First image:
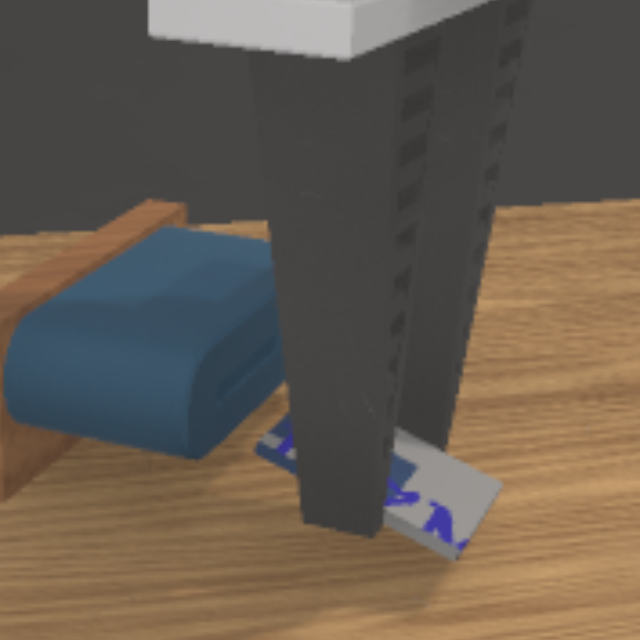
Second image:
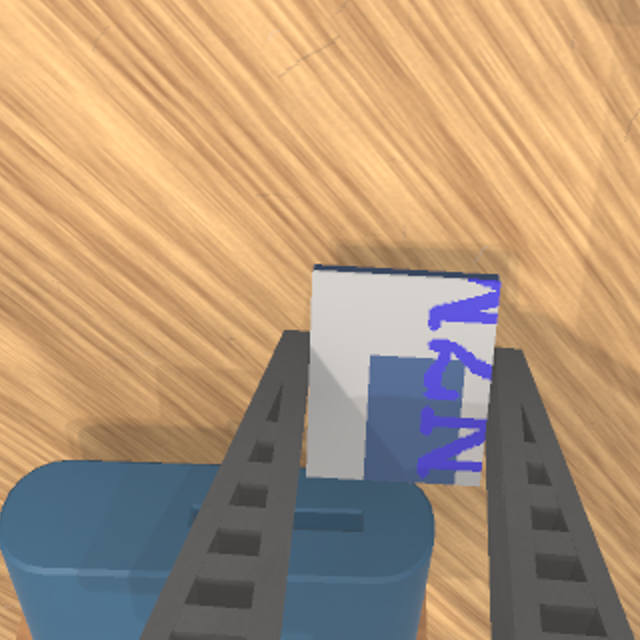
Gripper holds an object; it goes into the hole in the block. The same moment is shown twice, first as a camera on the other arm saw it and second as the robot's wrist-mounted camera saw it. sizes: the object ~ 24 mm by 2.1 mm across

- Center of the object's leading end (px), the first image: [286, 417]
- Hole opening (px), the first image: [249, 367]
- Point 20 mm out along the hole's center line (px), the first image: [371, 387]
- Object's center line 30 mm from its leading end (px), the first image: [468, 515]
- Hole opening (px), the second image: [276, 518]
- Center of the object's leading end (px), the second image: [392, 477]
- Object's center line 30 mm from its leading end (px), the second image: [405, 286]
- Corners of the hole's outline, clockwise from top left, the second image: [193, 507], [360, 512], [360, 529], [191, 524]
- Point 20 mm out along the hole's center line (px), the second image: [276, 440]
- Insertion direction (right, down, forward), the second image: [-0.06, 0.75, 0.66]
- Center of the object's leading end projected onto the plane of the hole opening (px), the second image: [387, 524]
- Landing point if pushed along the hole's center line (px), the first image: [206, 402]

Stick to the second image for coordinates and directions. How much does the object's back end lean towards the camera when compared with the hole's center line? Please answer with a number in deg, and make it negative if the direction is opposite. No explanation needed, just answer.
-20

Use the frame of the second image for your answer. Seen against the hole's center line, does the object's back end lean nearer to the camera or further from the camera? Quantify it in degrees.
Further, 20 deg

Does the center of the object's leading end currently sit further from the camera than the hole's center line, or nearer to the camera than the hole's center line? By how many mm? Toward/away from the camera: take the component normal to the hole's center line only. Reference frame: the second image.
Nearer, 0.2 mm

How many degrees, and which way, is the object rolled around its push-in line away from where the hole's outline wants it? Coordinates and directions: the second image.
3° clockwise.

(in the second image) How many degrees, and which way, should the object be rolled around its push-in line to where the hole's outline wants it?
3° counterclockwise.
